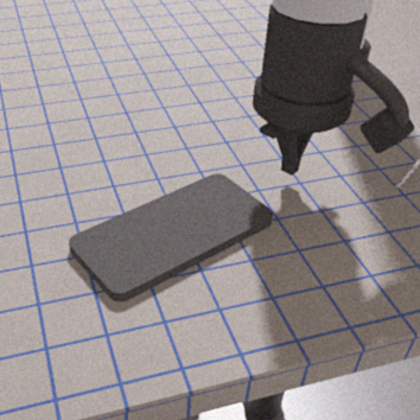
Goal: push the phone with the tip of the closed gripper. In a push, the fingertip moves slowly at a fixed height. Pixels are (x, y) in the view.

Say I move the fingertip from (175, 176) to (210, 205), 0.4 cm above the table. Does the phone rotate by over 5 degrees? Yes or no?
Yes
